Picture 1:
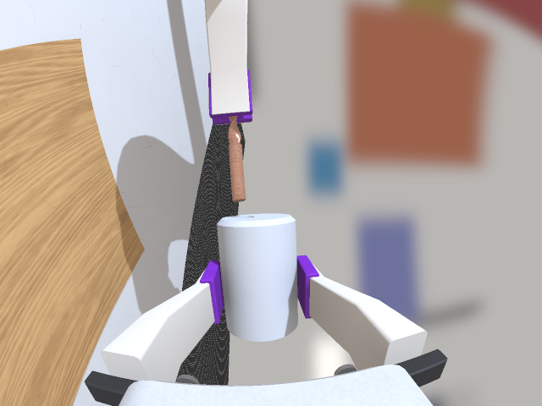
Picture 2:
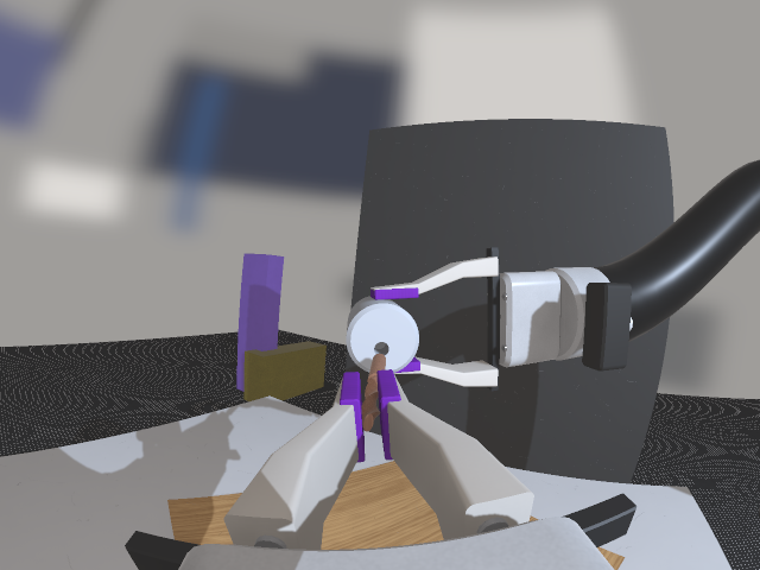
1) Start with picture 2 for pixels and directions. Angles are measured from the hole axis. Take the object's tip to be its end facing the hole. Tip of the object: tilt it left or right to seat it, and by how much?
Left by 7°
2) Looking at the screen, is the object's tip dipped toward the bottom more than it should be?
No
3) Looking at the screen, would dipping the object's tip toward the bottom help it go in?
Yes
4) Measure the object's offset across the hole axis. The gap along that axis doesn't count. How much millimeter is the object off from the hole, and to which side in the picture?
1.8 mm to the left
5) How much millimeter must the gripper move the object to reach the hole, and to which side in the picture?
1.8 mm to the right
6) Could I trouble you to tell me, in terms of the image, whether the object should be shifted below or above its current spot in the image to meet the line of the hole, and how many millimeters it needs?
Above, 3.5 mm
